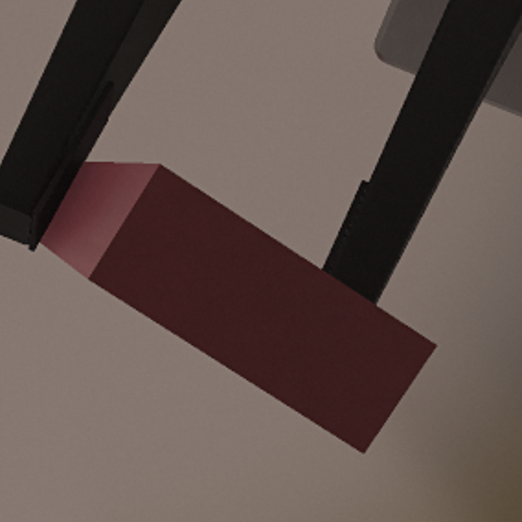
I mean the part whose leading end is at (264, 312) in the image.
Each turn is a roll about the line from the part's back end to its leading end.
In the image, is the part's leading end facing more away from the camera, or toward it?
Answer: toward
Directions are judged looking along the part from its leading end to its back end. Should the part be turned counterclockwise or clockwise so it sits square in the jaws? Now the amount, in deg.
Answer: counterclockwise, 10 degrees
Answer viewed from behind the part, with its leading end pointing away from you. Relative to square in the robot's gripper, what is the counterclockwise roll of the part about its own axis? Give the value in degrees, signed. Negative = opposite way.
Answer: 10
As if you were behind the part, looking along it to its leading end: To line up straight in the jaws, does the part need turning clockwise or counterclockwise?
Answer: clockwise
